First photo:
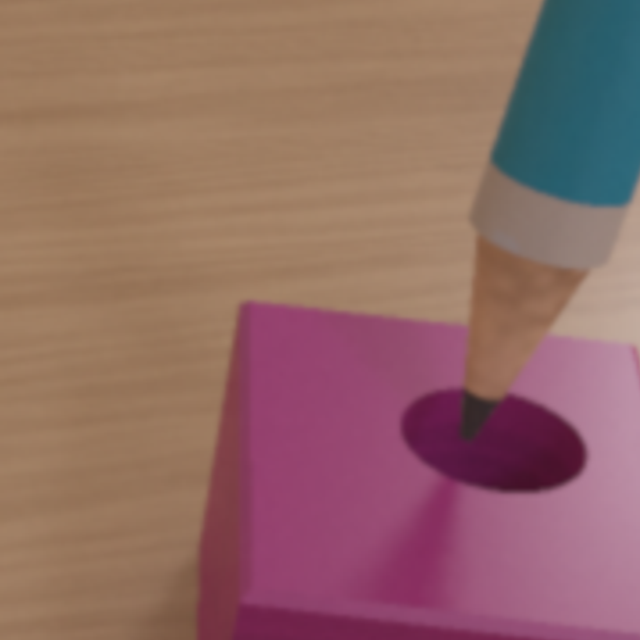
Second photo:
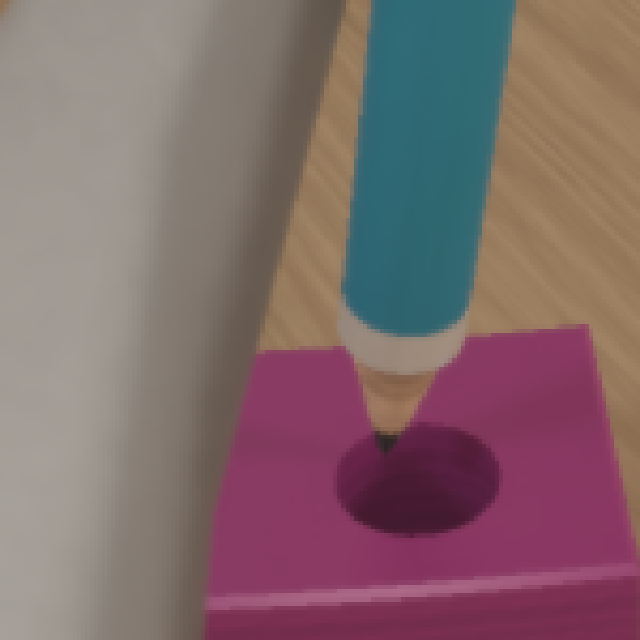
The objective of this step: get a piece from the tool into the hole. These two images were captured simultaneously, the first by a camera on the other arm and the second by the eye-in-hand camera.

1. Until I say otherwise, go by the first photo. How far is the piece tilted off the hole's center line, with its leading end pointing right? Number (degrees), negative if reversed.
-6
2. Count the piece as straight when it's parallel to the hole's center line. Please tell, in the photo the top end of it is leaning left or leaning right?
right
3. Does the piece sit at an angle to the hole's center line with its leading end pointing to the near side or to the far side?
near side
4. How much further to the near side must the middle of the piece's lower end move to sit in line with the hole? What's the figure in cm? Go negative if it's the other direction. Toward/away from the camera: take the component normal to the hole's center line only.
-0.3
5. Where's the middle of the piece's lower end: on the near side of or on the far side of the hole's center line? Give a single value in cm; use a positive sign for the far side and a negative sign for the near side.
-0.3
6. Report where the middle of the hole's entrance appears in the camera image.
(493, 438)
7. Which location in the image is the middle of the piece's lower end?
(466, 437)
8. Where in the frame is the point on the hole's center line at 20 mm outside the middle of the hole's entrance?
(548, 217)
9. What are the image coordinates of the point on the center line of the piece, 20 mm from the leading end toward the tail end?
(550, 204)
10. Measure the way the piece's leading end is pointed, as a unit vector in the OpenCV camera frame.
[-0.21, 0.86, 0.47]
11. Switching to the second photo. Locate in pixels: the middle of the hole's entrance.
(417, 478)
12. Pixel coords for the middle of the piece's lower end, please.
(385, 449)
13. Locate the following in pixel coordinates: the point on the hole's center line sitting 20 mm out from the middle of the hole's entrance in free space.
(406, 318)
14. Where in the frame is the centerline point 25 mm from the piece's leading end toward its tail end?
(409, 268)
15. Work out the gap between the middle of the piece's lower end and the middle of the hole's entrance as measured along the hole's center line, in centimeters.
0.2
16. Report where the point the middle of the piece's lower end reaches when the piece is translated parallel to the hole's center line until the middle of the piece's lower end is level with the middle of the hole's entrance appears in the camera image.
(386, 460)
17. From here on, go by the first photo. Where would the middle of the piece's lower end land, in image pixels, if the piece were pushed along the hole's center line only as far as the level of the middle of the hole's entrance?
(462, 453)
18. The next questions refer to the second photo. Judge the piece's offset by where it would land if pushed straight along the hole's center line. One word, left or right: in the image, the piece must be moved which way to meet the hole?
right
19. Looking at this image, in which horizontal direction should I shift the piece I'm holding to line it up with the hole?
To the right.
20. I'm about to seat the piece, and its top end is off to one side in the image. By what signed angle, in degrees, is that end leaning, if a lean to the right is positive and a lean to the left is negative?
7°
